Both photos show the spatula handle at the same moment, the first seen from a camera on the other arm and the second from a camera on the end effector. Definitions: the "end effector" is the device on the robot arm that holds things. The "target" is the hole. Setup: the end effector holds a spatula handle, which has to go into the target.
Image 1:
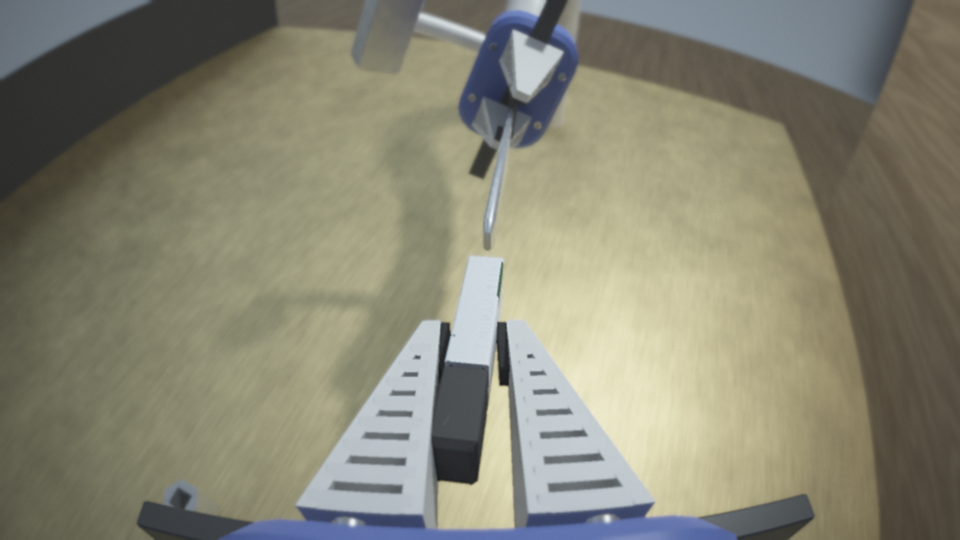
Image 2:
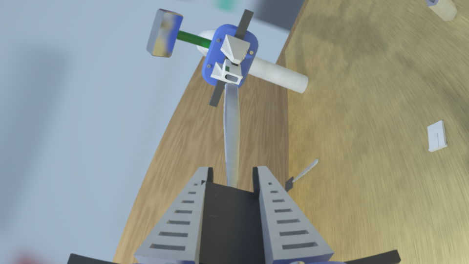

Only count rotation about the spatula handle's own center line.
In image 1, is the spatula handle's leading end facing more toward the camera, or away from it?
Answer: Toward
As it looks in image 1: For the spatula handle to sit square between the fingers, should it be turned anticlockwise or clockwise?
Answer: Clockwise
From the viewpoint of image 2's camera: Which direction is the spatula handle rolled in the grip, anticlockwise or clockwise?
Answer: Clockwise
